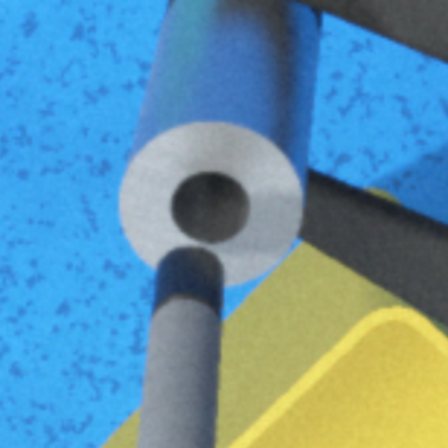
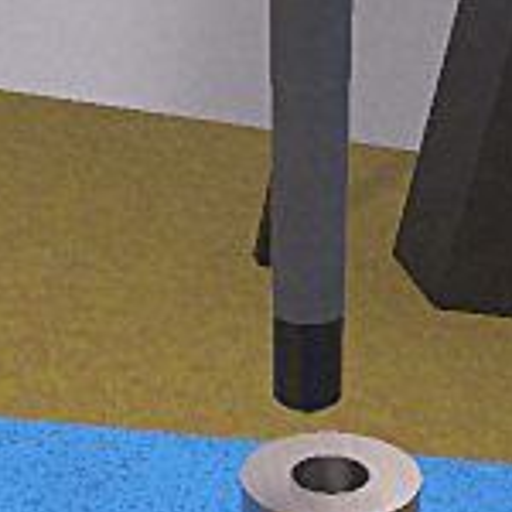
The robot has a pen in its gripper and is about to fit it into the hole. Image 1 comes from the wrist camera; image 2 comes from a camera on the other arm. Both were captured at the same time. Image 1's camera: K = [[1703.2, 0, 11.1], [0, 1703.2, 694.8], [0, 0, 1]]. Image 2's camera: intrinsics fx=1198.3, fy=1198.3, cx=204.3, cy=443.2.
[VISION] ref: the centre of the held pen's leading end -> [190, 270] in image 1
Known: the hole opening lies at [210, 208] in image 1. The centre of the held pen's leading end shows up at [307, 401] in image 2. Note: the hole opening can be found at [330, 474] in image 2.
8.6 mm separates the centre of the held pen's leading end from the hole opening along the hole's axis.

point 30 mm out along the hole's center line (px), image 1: [180, 372]
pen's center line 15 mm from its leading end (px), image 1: [183, 357]
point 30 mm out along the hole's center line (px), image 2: [336, 200]
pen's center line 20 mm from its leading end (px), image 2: [309, 219]
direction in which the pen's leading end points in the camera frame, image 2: [0.04, 0.85, 0.53]
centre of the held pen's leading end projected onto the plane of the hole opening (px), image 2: [306, 473]
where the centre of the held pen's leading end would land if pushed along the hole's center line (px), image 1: [198, 226]

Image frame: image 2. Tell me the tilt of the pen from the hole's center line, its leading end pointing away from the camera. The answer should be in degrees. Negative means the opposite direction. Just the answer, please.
4

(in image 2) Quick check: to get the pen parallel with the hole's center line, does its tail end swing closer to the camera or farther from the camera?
farther

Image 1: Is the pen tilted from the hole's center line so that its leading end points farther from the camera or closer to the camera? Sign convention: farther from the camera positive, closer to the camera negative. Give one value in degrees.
-1
